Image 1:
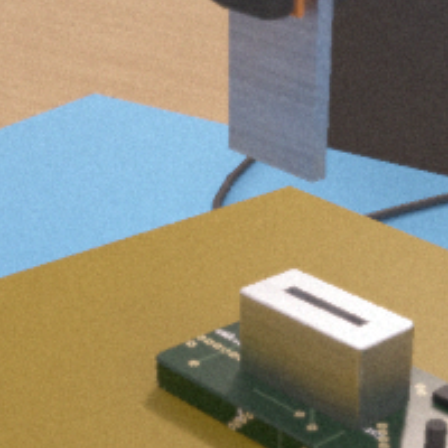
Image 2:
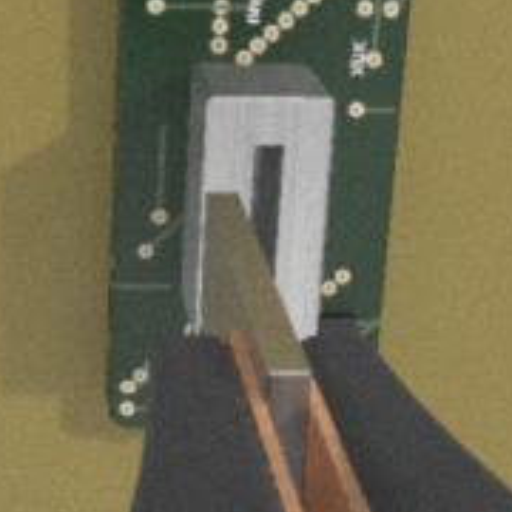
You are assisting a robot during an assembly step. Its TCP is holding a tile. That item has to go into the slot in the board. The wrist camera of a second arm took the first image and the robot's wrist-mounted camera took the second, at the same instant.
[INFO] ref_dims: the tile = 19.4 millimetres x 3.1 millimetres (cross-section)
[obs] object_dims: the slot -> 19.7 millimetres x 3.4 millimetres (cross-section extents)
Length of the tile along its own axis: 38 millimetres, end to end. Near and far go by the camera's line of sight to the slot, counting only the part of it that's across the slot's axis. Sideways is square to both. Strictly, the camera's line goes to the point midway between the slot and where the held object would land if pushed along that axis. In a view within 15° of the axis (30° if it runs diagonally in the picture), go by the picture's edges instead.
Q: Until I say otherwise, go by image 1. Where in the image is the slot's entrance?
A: [325, 306]

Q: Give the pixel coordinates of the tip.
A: [276, 164]

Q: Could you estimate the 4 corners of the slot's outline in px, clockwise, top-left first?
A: [280, 290], [293, 285], [373, 322], [359, 327]

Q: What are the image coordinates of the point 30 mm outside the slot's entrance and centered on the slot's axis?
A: [331, 141]

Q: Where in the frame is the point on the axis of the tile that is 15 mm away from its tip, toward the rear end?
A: [278, 72]

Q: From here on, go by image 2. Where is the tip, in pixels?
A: [217, 287]

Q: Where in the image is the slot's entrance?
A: [263, 228]

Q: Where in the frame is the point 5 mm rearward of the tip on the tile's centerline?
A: [223, 308]

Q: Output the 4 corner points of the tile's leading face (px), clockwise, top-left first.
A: [205, 191], [237, 191], [228, 378], [197, 378]

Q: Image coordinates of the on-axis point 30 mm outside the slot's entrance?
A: [312, 336]

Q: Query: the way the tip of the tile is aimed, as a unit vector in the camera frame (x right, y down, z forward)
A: [0.00, -0.32, 0.95]

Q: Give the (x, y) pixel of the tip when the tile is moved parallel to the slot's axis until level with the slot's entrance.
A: [187, 196]

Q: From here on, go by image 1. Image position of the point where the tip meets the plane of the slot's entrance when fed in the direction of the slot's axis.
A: [274, 313]

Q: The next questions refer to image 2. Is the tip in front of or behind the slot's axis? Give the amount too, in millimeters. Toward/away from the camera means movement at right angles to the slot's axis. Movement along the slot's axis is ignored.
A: 6.9 mm in front

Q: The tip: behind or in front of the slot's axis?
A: in front

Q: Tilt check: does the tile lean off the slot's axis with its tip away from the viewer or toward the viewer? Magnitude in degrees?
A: 0.8° toward

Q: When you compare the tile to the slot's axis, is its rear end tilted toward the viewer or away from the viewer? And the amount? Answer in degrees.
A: 0.8° away

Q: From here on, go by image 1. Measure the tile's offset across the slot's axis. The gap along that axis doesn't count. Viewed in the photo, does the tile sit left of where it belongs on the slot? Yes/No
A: Yes
